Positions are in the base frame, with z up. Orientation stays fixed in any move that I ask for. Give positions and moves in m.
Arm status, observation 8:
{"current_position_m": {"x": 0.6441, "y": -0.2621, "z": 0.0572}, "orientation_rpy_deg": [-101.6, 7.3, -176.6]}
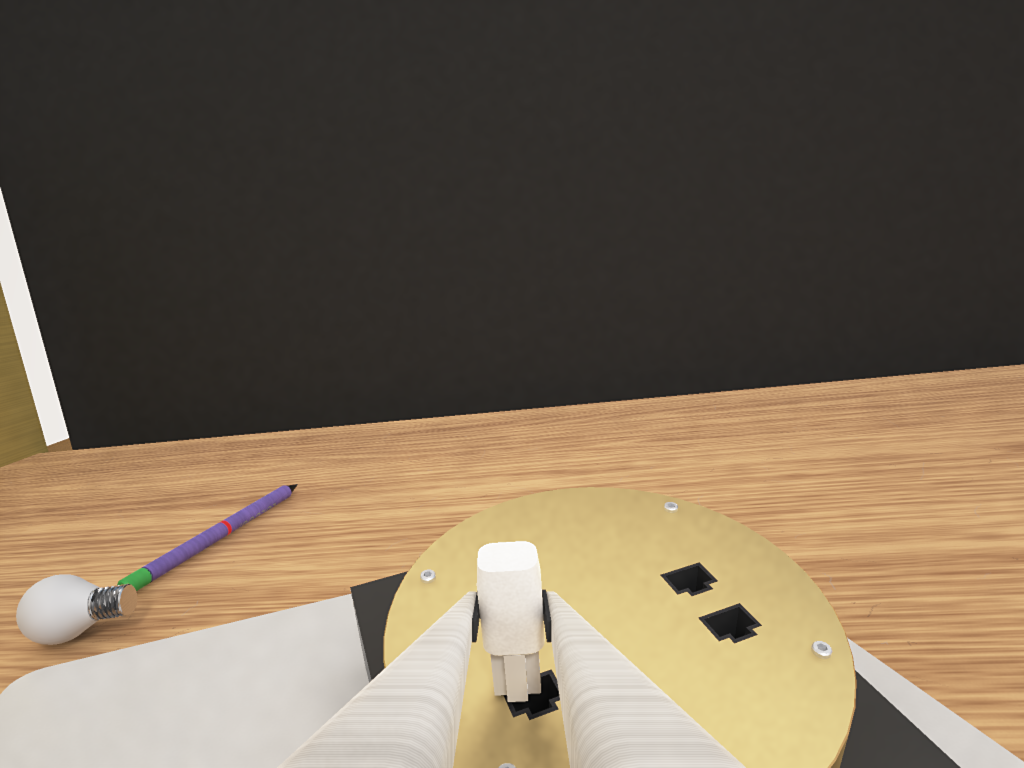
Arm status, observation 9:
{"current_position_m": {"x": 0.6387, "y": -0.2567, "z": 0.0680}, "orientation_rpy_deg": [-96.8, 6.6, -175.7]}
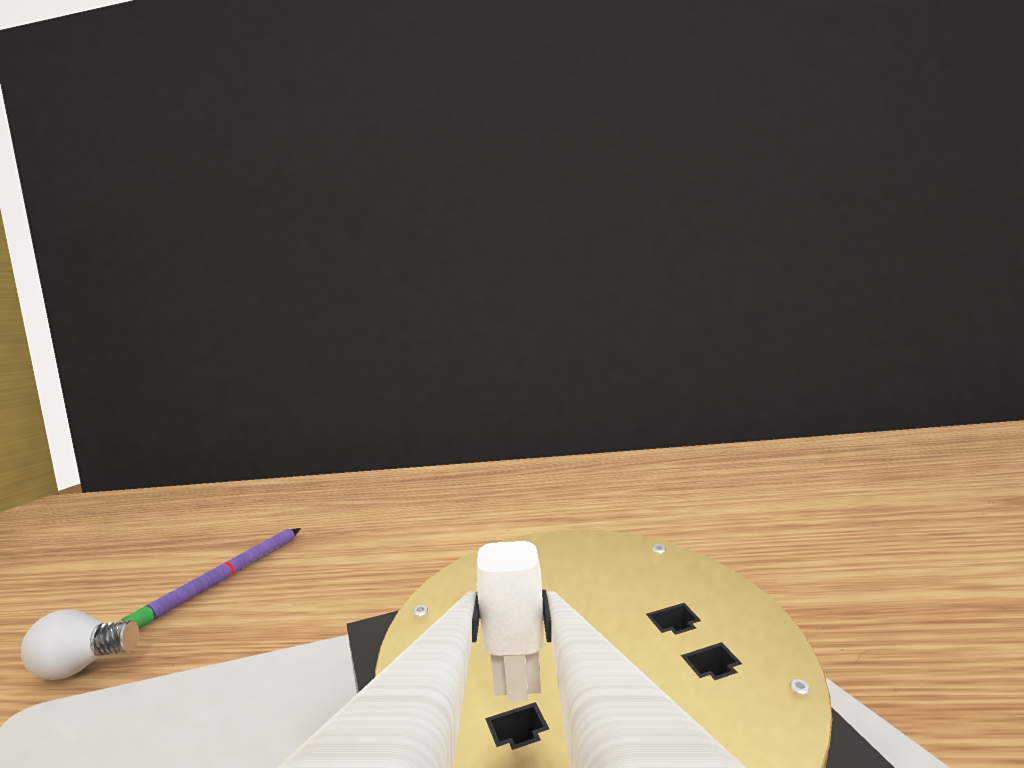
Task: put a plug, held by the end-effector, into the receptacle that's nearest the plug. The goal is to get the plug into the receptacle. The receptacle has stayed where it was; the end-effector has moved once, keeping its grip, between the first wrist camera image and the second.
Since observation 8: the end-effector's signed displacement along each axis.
{"x": -0.0054, "y": 0.0054, "z": 0.0108}
